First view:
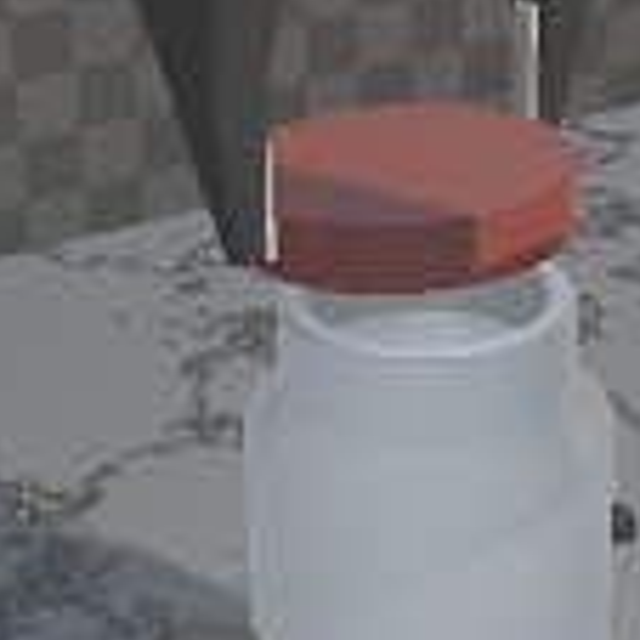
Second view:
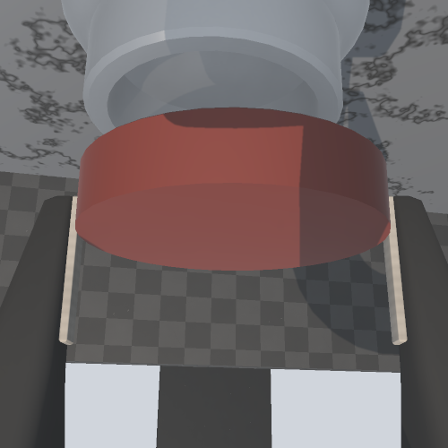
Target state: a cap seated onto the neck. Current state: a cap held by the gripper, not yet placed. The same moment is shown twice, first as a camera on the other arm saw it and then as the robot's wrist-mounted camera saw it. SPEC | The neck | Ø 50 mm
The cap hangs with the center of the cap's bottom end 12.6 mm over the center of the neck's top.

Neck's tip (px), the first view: [425, 290]
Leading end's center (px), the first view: [401, 226]
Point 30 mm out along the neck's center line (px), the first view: [423, 122]
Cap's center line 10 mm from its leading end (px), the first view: [398, 168]
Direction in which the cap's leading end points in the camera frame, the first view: [0.10, 0.93, 0.34]
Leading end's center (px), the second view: [233, 179]
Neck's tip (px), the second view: [213, 117]
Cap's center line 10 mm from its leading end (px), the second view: [232, 230]
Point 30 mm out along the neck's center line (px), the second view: [210, 265]
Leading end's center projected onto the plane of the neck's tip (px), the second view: [233, 121]
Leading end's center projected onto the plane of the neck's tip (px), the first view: [402, 295]
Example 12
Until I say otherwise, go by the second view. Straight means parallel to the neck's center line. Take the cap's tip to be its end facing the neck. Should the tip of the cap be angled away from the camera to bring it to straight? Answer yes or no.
yes
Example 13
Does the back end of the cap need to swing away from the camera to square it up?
No
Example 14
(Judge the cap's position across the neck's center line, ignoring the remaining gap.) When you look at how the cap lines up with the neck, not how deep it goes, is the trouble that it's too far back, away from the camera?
Yes
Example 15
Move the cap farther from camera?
No
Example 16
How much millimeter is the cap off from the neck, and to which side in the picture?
3.9 mm to the right
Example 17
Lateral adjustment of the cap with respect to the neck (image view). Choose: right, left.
Left
